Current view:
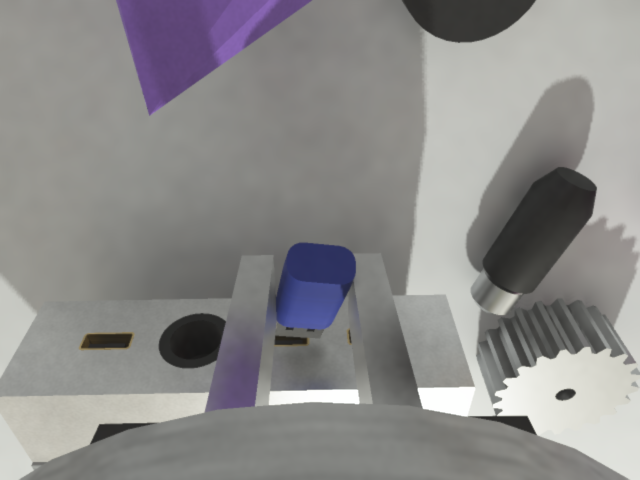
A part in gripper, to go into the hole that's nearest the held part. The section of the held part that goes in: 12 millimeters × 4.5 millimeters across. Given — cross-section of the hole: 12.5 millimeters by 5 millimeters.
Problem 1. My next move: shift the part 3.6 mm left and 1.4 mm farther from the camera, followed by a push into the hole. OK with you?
No. Tilt the part's tail end 8 deg left and 22 deg farther from the camera, pivoting on its tip. Then make that move, and push it straight in.
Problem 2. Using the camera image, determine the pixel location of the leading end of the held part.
[297, 329]
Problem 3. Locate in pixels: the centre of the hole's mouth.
[284, 337]
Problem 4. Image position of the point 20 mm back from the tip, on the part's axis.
[309, 297]
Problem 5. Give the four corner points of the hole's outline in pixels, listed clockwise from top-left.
[261, 331], [307, 330], [307, 344], [260, 345]
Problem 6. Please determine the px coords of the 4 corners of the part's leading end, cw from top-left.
[274, 319], [320, 322], [320, 338], [274, 335]
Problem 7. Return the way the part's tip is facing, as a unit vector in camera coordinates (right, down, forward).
[-0.16, 0.50, 0.85]
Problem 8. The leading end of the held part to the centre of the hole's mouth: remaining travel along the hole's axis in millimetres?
4.6 mm
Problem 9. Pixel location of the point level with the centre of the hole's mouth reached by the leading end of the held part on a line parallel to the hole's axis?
[298, 340]
